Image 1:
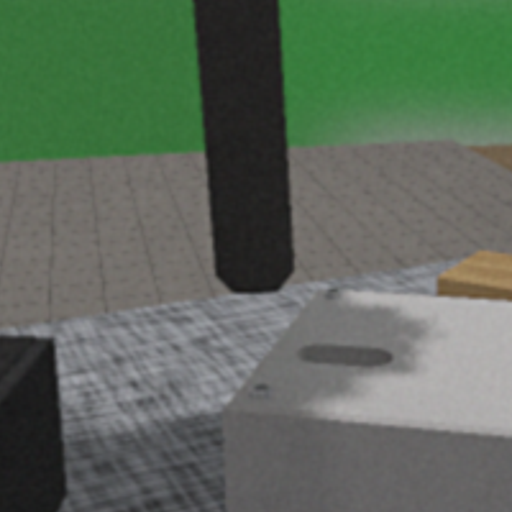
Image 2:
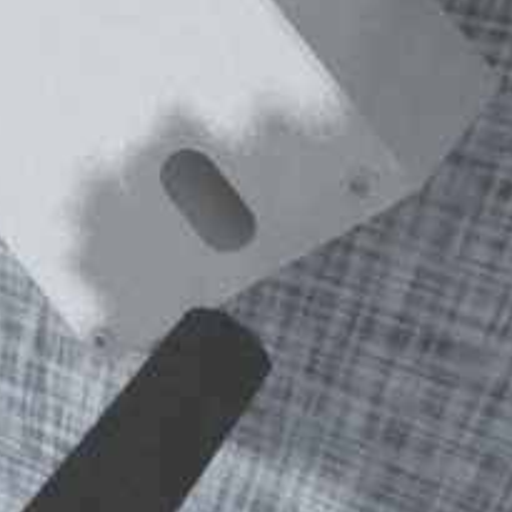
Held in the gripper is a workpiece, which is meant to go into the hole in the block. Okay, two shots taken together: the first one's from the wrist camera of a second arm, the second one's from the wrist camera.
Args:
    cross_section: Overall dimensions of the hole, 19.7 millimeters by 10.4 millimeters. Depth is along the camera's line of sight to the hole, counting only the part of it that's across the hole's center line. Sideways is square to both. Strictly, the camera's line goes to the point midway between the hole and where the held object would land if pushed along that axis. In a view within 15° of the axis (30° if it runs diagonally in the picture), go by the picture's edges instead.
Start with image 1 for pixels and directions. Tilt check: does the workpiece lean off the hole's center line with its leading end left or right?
Right
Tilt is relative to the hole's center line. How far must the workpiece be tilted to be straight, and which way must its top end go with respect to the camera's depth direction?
2 degrees, top end away from the camera
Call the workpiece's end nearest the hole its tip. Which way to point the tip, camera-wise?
Toward the camera.
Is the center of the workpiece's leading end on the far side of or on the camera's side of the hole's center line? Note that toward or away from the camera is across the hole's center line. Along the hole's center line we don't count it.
Far side
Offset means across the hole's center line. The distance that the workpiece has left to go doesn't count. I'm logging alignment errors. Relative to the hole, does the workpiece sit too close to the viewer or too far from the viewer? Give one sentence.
It sits too far from the viewer.
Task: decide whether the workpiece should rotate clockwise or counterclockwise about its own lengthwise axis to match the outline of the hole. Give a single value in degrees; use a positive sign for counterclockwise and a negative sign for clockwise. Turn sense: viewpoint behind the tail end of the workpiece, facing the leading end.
-15
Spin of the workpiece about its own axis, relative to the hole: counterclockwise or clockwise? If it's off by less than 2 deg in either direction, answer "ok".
Counterclockwise
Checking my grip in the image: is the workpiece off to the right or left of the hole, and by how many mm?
Left, 17.4 mm
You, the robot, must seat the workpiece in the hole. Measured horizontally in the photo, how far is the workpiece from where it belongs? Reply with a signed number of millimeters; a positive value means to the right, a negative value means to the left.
-17.4 mm
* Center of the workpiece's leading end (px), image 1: [256, 290]
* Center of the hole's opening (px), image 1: [344, 355]
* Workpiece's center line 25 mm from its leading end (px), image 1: [247, 170]
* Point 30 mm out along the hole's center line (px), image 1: [343, 208]
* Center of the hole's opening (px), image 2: [207, 201]
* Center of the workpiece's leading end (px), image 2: [234, 332]
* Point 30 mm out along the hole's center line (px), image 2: [122, 281]
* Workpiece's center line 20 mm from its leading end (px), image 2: [188, 395]
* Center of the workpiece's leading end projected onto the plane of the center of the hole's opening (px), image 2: [261, 301]
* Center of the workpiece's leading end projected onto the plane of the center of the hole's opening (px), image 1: [257, 341]
